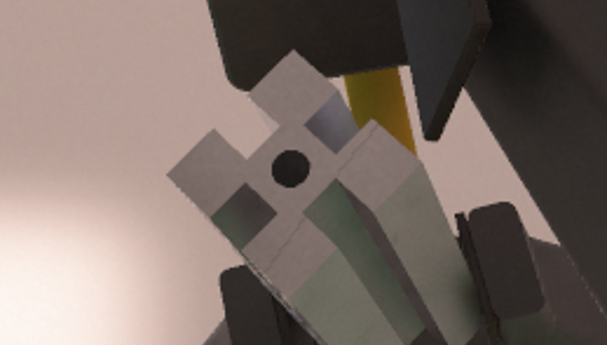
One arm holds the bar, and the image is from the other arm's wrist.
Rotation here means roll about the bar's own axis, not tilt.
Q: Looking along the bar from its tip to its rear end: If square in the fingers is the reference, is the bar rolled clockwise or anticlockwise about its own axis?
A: Anticlockwise
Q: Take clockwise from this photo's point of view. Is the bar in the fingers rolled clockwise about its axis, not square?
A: No
